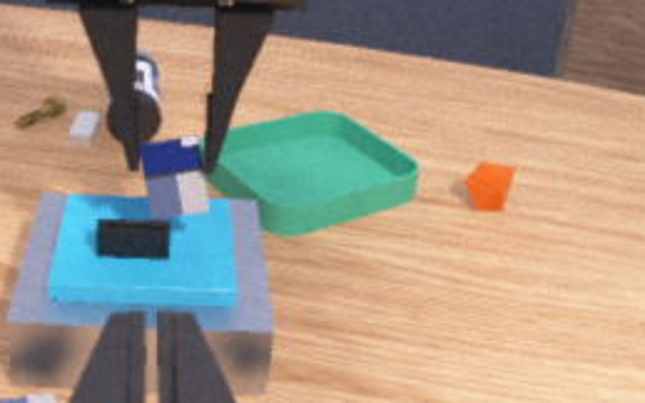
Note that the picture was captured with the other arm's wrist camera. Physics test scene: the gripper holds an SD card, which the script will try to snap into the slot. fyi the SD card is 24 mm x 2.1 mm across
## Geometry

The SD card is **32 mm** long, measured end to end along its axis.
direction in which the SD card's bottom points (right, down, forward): [0.18, 0.95, 0.27]
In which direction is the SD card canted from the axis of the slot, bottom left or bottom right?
right
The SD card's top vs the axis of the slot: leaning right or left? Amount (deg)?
11 degrees left
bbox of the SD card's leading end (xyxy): [151, 209, 209, 220]
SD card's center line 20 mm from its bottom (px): (172, 168)
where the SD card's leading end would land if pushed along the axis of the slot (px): (180, 224)
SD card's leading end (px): (180, 215)
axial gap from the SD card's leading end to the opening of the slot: 0.005 m
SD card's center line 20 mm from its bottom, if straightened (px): (182, 172)
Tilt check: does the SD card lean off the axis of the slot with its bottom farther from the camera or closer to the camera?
closer
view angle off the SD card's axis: 72 degrees
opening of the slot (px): (133, 225)
